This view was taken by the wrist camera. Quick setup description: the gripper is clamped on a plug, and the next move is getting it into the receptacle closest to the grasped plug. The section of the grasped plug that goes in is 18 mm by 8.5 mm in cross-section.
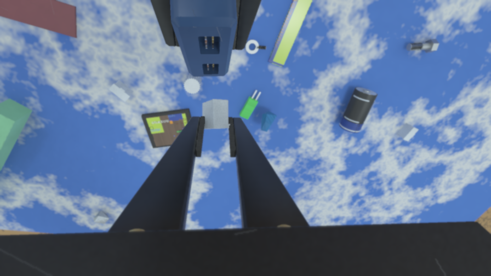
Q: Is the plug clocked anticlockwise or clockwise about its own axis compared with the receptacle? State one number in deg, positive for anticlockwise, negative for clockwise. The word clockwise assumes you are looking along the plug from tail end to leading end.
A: -21

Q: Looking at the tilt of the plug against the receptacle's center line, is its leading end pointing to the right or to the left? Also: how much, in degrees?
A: Right, 2°

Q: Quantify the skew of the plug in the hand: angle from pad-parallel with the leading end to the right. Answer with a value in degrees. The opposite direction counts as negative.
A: -2

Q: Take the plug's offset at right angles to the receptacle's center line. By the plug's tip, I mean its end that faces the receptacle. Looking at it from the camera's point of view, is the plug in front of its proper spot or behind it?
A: front

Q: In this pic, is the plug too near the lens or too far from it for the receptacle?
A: Too near

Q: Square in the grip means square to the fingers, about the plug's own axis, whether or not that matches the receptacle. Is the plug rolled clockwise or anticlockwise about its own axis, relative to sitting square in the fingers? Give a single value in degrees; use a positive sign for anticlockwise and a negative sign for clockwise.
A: -22
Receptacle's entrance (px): (210, 69)
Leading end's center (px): (214, 101)
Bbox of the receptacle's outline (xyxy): [202, 63, 218, 74]
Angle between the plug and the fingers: 59°
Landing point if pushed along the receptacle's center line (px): (212, 66)
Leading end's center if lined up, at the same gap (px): (212, 103)
